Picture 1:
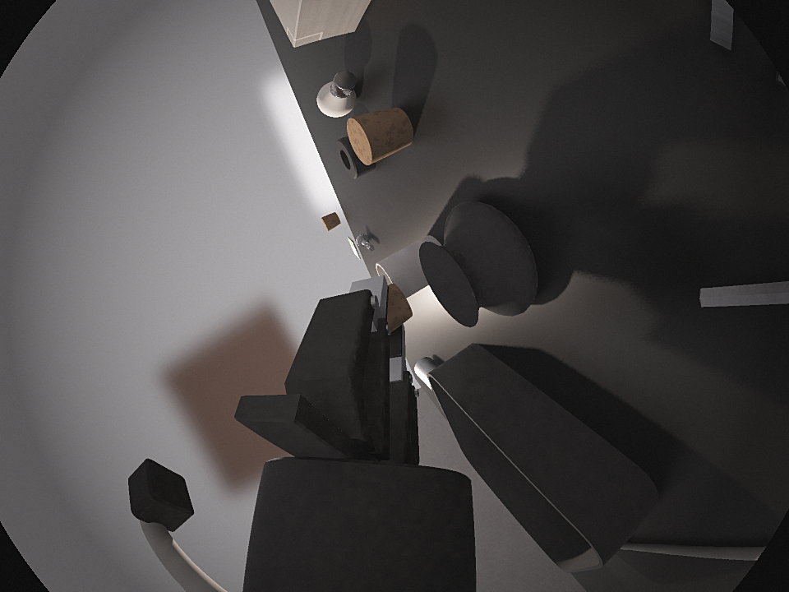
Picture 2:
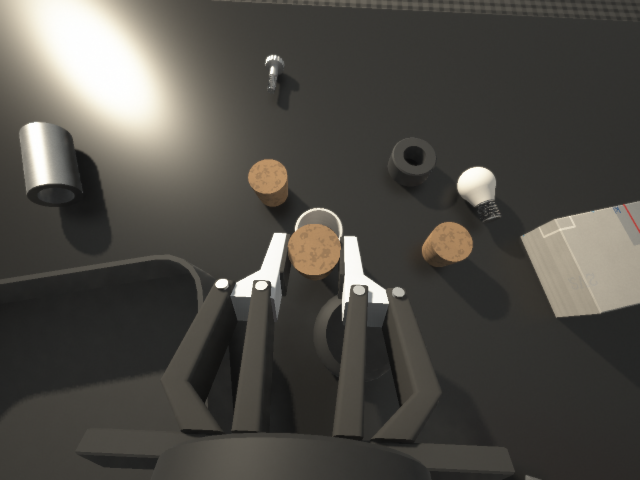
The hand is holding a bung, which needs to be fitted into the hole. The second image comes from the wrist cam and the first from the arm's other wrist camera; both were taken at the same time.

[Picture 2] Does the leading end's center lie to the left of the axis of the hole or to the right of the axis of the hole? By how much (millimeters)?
left, 2.7 mm
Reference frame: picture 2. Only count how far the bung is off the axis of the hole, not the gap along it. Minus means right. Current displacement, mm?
2.7 mm
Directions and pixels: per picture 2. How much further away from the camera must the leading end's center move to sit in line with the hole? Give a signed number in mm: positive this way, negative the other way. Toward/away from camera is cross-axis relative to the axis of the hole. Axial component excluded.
17.4
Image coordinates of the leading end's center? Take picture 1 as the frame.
[401, 299]
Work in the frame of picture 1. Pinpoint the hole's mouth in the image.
[387, 283]
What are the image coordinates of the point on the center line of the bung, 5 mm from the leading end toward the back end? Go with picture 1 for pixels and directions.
[393, 304]
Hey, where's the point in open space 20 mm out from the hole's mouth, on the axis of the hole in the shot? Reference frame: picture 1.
[356, 300]
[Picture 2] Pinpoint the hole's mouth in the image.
[318, 229]
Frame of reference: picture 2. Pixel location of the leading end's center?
[315, 261]
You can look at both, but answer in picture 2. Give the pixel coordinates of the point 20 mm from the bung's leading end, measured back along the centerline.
[314, 250]
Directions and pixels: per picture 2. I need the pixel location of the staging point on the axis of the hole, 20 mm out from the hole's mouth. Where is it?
[318, 215]
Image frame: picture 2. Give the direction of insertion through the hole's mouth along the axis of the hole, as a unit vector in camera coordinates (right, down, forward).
[-0.02, 0.31, 0.95]
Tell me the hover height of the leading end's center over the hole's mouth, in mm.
0.2 mm
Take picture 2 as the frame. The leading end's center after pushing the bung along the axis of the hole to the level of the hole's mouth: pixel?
[315, 261]
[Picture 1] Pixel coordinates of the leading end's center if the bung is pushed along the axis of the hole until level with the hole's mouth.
[402, 299]
